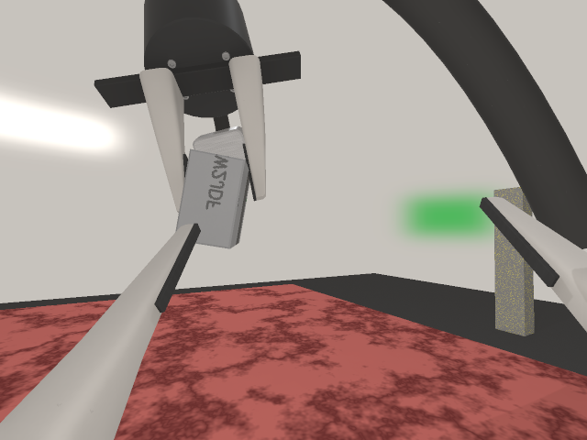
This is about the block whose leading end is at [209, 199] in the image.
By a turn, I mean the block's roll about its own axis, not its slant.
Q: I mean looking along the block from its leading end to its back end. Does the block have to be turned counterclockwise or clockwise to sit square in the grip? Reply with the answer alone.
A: counterclockwise
